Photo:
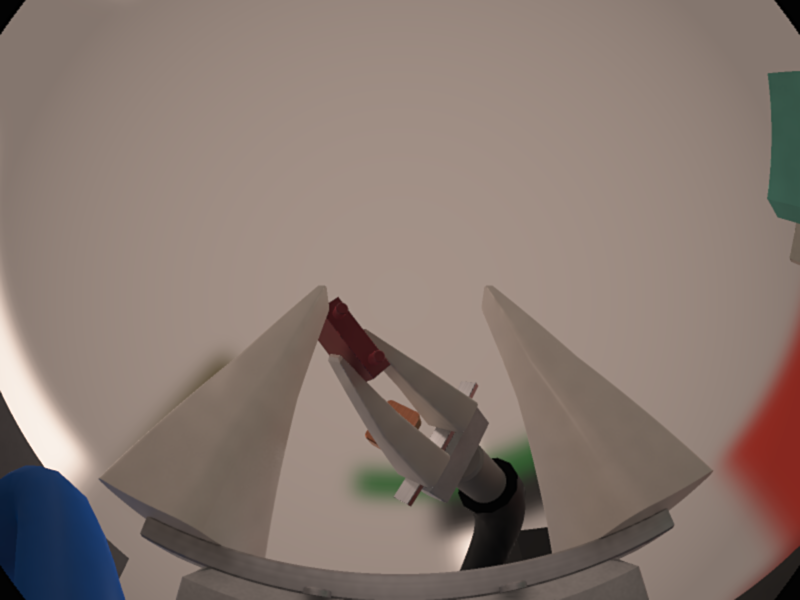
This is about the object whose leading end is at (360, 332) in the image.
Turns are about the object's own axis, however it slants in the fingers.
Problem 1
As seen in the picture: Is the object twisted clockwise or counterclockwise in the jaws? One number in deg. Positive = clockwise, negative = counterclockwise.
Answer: 13

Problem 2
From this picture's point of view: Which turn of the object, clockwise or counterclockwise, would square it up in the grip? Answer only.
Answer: Counterclockwise
